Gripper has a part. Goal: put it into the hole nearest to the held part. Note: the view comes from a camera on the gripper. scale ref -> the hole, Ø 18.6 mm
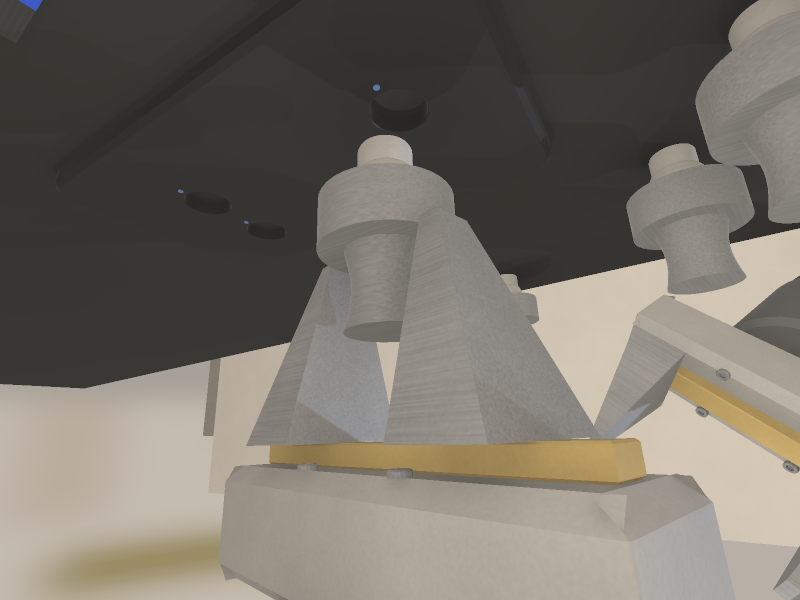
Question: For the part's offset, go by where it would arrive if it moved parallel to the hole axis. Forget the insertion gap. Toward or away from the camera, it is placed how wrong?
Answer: Too much toward the camera

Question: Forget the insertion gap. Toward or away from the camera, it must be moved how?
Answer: Away from the camera
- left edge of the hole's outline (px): [369, 113]
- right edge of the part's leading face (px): [410, 151]

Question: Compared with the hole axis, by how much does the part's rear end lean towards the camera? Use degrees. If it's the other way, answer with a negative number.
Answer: 0
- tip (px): [384, 152]
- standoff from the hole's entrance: 16.2 mm
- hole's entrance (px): [398, 112]
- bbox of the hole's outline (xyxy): [369, 89, 428, 132]
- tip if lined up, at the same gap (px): [400, 156]
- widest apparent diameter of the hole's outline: 59 px
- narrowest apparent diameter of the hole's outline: 42 px
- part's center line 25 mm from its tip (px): [386, 227]
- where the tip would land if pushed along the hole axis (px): [383, 108]
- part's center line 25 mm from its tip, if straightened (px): [386, 227]

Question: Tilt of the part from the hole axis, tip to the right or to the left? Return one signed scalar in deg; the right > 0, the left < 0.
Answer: 0
